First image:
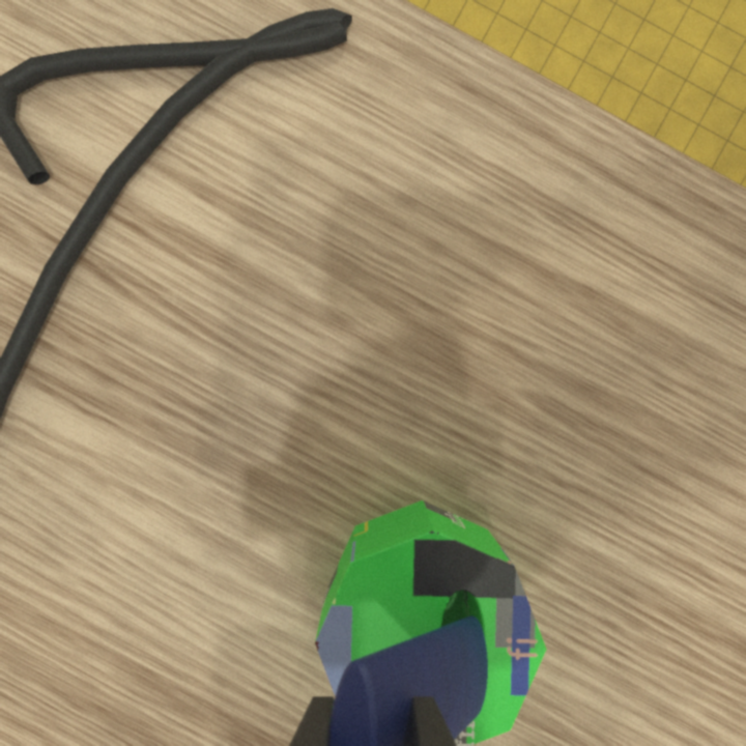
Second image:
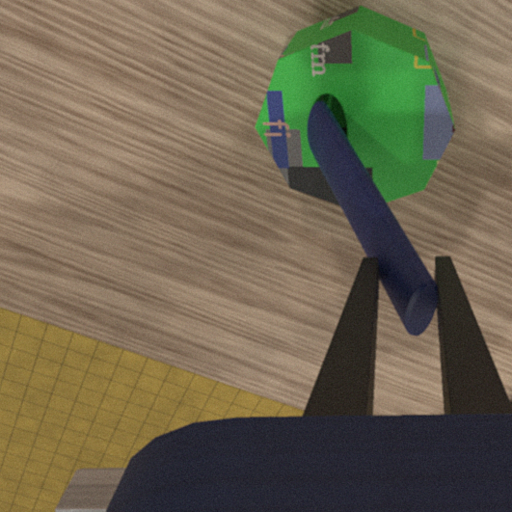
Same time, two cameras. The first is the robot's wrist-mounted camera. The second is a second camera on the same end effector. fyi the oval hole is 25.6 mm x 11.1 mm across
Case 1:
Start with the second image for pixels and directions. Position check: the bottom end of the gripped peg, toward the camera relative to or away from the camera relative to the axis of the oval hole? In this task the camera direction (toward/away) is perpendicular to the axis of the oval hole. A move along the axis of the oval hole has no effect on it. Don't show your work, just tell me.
Toward
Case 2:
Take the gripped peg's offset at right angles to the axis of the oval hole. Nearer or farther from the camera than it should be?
nearer
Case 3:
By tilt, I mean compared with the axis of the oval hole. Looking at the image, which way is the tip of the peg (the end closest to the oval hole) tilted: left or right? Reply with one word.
left
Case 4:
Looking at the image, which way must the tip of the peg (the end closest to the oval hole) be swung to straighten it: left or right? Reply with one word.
right
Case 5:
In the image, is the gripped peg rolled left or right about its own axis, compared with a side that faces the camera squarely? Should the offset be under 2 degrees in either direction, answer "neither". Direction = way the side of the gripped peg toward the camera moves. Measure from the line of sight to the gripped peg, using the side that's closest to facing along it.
Right
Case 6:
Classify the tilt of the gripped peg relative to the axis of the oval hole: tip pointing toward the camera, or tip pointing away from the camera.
Toward
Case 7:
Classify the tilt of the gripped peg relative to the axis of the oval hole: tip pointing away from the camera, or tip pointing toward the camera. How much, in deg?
Toward, 9 degrees
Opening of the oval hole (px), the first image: x=462, y=640
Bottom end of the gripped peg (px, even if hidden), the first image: x=472, y=665
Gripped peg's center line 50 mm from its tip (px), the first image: x=386, y=723
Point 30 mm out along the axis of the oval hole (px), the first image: x=488, y=721
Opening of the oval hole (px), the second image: x=328, y=134
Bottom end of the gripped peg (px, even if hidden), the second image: x=319, y=129
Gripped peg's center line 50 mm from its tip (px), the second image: x=397, y=266
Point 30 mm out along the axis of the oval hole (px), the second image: x=313, y=186
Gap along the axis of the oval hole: 5 mm
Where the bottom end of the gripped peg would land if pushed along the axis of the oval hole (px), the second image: x=321, y=123
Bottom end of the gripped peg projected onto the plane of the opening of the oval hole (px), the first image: x=469, y=654
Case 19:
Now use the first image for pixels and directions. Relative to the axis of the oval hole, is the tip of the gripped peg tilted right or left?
Right
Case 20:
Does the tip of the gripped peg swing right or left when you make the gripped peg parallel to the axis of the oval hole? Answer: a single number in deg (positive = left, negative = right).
19
